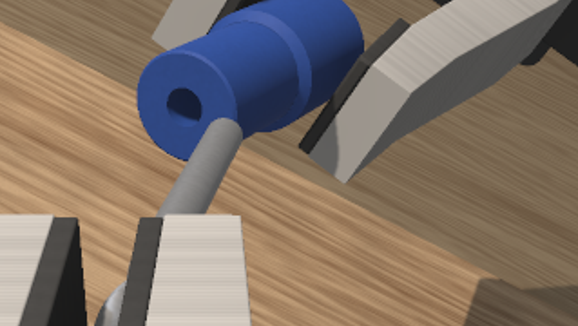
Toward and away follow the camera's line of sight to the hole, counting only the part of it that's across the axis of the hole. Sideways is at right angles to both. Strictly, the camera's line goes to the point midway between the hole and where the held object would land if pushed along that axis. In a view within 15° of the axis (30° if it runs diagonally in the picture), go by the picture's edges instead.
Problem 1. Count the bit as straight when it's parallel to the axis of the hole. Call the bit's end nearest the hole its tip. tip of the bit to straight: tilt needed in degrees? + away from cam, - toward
-13°
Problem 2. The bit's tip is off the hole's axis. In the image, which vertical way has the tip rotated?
Up
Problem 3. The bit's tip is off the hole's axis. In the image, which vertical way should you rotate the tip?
Down
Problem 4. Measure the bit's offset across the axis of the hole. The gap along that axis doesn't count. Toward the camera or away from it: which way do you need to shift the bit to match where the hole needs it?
Away
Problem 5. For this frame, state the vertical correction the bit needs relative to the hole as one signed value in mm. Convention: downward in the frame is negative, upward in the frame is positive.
+5.8 mm
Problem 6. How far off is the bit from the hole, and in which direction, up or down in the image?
5.8 mm down
